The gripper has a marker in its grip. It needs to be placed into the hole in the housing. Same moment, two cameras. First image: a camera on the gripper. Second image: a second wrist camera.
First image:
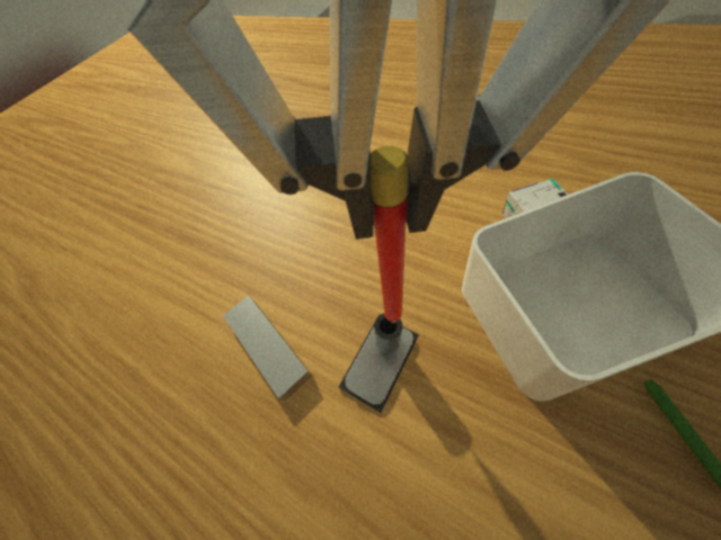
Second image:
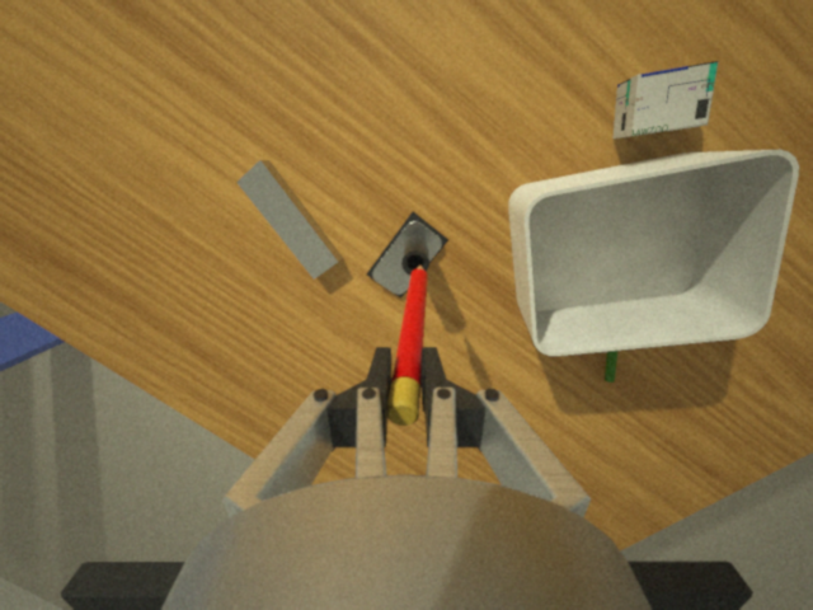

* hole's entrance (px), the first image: (388, 325)
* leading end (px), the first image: (393, 322)
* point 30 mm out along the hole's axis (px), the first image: (389, 310)
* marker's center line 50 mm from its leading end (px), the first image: (392, 293)
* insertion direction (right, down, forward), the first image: [0.07, 0.46, 0.88]
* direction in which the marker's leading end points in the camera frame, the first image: [0.11, 0.46, 0.88]
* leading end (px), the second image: (420, 266)
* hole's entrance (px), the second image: (415, 263)
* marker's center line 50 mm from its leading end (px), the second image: (416, 296)
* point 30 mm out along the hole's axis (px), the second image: (414, 280)
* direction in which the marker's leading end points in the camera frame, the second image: [0.08, -0.46, 0.89]
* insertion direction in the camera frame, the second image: [0.04, -0.46, 0.89]
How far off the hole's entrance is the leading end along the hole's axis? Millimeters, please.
Hard to tell from this far: roughly 0 to 10 mm. A closer look would help.
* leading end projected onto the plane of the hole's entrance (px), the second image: (420, 263)
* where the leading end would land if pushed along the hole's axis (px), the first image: (393, 324)
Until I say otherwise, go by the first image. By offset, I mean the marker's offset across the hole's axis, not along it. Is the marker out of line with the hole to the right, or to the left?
right
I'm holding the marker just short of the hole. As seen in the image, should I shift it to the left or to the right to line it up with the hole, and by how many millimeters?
To the left, 3 mm
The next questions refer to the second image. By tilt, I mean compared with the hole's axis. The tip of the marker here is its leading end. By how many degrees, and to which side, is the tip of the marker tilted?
2° to the right
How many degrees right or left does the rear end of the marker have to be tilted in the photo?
2° right.
